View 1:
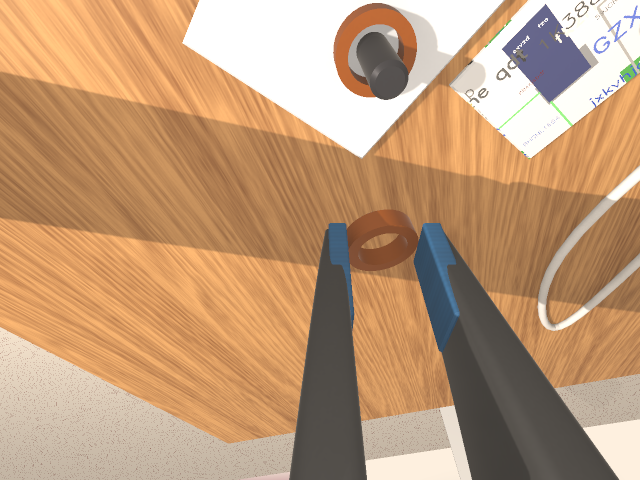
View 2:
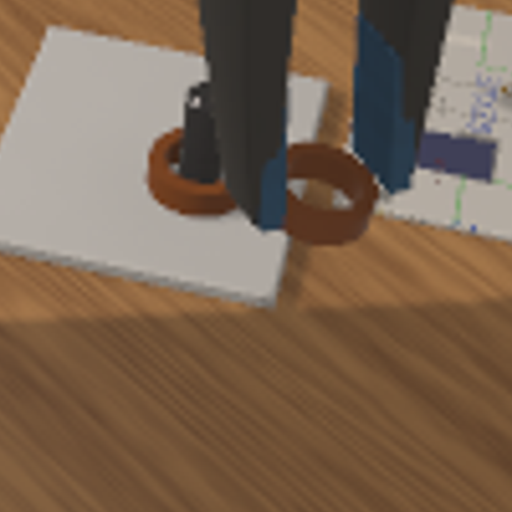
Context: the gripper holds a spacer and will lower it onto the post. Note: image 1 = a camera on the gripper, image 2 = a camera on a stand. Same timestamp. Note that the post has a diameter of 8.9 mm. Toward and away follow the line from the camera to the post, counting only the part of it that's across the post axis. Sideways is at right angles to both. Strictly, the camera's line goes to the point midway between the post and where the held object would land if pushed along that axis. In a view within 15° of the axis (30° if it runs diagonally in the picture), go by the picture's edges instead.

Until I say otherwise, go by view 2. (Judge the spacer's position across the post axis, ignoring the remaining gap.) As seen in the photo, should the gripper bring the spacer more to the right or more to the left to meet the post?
It should bring it more to the left.
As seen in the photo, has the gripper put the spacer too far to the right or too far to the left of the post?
It has put it too far to the right.
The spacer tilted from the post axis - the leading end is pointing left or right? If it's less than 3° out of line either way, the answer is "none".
Left
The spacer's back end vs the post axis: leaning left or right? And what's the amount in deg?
7.4° right
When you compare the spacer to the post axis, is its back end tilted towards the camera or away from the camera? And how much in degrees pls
1.5° towards
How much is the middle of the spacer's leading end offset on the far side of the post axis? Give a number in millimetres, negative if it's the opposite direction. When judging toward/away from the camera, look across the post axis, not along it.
-36.1
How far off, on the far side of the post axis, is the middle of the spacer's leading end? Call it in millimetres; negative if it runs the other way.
-36.1
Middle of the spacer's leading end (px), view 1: [377, 233]
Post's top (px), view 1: [390, 82]
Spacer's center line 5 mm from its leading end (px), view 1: [381, 246]
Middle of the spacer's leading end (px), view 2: [314, 206]
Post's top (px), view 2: [209, 92]
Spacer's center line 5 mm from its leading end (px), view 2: [321, 186]
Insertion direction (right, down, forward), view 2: [-0.09, 0.88, 0.47]
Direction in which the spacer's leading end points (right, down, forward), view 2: [-0.22, 0.84, 0.50]
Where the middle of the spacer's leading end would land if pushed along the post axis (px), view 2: [311, 227]
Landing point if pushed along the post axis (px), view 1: [374, 222]
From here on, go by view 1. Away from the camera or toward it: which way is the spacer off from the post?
away
